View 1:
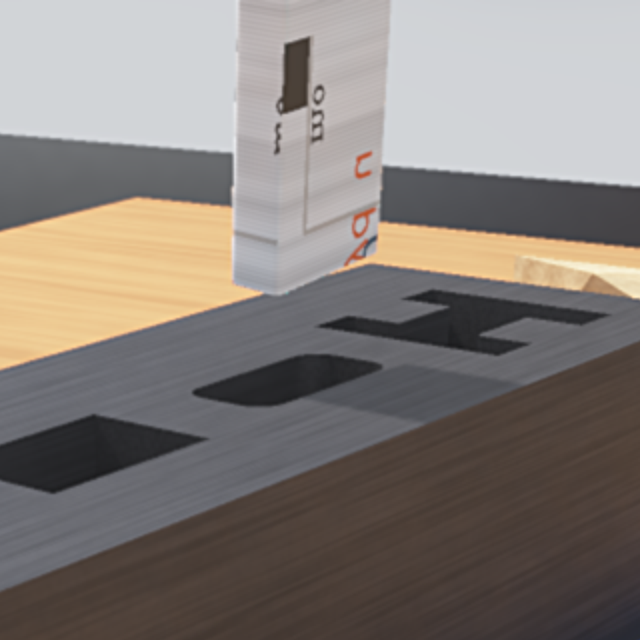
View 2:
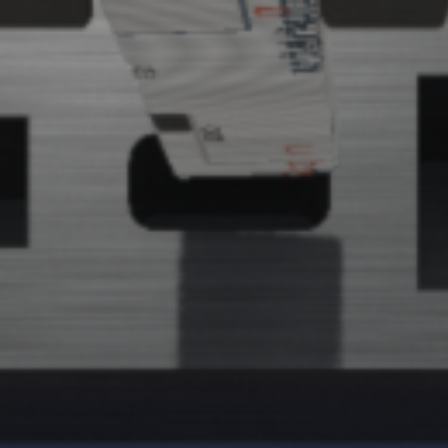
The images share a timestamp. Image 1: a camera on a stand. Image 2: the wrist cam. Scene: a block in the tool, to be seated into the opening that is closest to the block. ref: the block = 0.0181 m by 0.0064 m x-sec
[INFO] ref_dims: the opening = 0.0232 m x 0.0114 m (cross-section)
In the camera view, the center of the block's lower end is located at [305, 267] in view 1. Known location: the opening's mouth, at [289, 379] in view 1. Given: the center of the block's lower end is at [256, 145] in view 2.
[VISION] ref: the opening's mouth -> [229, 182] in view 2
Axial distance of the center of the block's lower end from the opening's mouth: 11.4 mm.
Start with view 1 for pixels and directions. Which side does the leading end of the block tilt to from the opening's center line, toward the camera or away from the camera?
away
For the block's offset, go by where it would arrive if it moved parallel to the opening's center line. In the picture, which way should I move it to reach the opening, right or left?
left
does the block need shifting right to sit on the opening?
no
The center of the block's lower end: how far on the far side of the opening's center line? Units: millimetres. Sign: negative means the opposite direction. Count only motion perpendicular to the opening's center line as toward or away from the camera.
2.3
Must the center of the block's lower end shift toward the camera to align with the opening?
yes
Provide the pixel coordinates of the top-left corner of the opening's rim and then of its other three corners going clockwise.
[179, 393], [310, 350], [395, 365], [265, 410]
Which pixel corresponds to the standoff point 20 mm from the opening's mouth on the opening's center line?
[291, 189]
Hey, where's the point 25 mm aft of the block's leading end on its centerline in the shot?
[315, 24]
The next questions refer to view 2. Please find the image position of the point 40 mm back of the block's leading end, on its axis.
[225, 31]
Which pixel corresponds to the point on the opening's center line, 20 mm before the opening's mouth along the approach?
[231, 117]
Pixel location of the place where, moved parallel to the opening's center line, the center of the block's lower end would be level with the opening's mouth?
[253, 181]
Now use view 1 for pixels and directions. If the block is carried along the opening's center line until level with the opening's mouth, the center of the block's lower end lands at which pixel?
[303, 373]
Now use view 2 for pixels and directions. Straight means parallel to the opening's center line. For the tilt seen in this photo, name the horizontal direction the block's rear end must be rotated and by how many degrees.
Right, 5°
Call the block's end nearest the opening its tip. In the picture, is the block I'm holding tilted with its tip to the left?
No
